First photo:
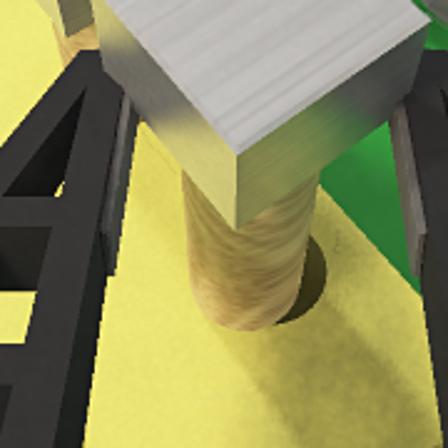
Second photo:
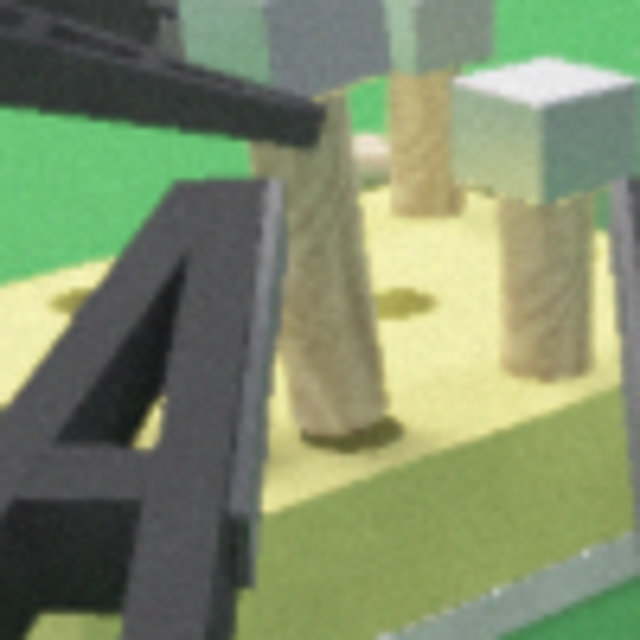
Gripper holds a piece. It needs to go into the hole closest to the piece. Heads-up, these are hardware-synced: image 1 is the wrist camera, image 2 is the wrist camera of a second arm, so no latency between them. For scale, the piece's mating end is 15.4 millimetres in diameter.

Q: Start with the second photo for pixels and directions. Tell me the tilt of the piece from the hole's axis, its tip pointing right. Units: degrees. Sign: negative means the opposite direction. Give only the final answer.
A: 5

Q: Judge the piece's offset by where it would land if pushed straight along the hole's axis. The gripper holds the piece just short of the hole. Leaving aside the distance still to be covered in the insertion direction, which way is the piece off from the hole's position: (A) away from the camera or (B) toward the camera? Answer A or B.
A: A

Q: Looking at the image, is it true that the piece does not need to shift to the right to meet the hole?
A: No

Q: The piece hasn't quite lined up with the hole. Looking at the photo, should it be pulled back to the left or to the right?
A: It should be pulled back to the right.

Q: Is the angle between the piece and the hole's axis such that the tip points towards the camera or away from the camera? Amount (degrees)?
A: away, 2°

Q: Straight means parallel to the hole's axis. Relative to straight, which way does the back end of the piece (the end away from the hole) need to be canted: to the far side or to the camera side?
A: Far side
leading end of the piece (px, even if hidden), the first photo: [244, 279]
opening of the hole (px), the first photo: [270, 270]
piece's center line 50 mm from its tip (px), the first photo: [253, 106]
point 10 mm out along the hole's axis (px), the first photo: [270, 237]
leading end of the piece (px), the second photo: [341, 418]
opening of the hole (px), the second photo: [352, 431]
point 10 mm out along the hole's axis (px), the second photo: [349, 369]
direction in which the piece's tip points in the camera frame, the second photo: [0.11, 0.94, 0.32]
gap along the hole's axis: 0.7 mm
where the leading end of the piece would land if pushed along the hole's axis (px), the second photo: [341, 422]
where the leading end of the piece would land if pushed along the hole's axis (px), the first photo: [244, 281]
